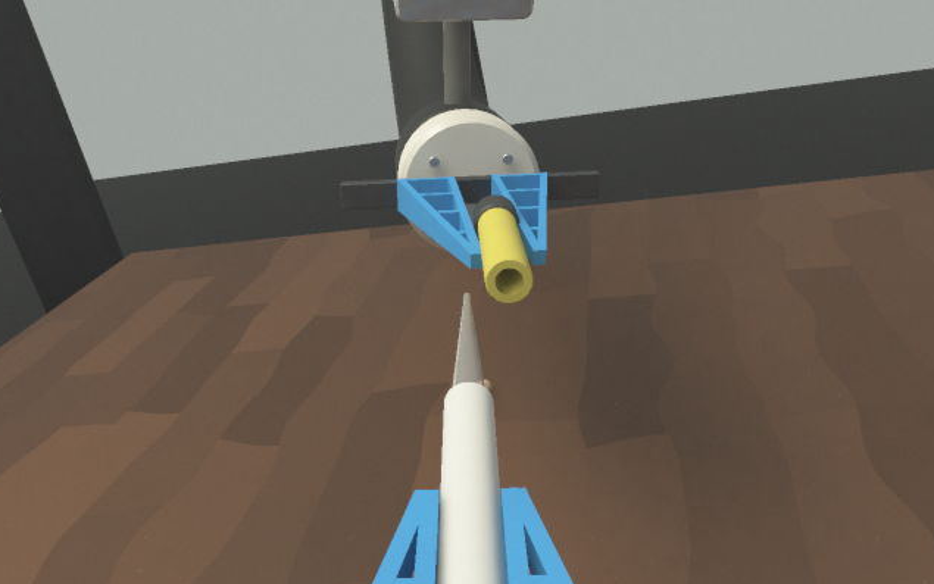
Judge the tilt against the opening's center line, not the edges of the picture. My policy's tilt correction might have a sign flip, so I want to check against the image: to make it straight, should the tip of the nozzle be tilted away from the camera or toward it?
The tip should be tilted away from the camera.

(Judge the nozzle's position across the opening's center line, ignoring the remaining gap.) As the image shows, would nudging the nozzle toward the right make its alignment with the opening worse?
No

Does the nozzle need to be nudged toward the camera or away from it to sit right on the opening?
Toward it

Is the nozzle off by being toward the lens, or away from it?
Away from the lens, 1.9 mm.
